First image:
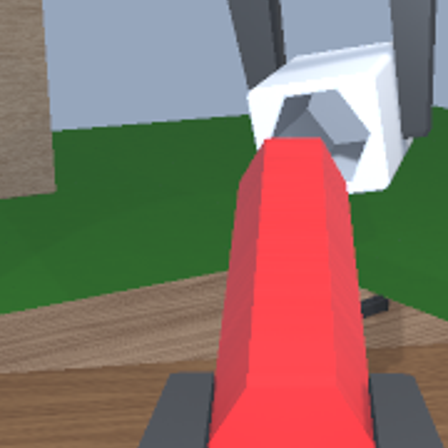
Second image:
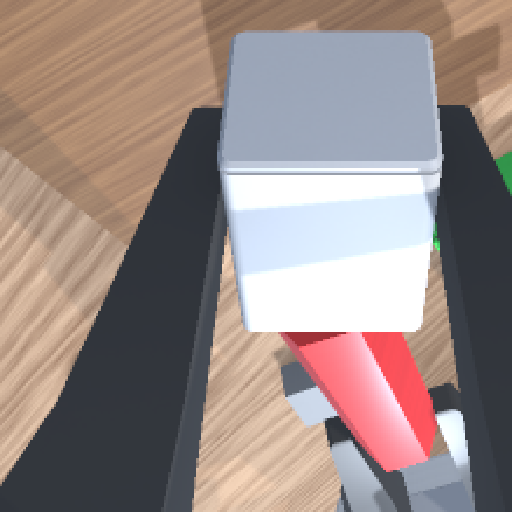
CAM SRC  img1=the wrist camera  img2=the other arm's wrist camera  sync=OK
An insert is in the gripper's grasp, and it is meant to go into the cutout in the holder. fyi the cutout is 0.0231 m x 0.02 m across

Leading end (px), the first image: x=293, y=183
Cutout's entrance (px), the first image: x=317, y=140
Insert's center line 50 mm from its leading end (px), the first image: x=292, y=299
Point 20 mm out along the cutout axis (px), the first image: x=296, y=165
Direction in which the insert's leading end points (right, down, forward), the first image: [0.00, -0.56, 0.83]
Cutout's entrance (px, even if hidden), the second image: x=332, y=265
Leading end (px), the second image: x=317, y=290
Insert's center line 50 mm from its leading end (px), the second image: x=369, y=378
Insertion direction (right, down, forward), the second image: [0.00, -0.67, -0.74]
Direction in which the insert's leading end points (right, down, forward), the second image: [-0.22, -0.55, -0.81]
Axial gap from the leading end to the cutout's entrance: 15.3 mm
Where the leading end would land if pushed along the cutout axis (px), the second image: x=316, y=242
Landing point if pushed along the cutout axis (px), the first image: x=309, y=163

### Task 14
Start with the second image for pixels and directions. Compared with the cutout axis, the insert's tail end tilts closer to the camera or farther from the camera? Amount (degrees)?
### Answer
Farther, 8°

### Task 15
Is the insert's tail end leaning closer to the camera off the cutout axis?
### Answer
No

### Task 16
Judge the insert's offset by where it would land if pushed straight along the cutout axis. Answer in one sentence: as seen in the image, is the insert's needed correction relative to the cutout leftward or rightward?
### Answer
Its needed correction is rightward.

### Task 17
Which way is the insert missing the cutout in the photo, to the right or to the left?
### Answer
It's missing it to the left.

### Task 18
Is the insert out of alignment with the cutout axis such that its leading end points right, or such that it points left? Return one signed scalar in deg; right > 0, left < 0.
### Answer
-13

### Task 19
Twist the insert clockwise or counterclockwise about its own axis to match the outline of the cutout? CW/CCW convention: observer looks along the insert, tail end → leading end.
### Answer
Counterclockwise

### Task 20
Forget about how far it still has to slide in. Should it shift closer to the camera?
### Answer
Yes

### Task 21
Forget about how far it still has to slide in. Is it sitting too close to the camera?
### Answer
No
